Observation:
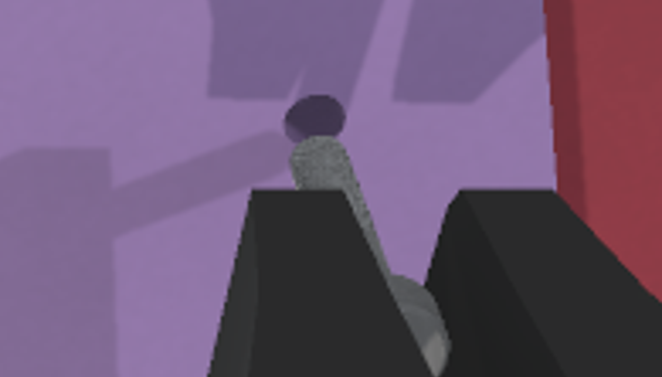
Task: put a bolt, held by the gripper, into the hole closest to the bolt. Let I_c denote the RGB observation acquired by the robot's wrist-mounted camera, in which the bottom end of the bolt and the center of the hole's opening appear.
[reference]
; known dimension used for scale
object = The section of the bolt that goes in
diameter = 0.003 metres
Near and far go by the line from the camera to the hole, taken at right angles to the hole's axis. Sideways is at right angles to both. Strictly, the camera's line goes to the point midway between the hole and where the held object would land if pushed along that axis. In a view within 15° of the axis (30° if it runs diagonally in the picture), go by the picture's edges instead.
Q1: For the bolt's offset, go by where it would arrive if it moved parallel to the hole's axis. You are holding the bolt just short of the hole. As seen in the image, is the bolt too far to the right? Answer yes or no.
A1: No
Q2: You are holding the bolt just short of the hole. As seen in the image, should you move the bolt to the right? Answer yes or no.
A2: Yes
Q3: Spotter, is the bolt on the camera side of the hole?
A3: No
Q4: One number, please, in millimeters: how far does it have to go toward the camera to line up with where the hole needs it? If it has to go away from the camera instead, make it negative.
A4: +1 mm
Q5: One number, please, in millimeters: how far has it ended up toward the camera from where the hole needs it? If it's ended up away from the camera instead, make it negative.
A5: -1 mm
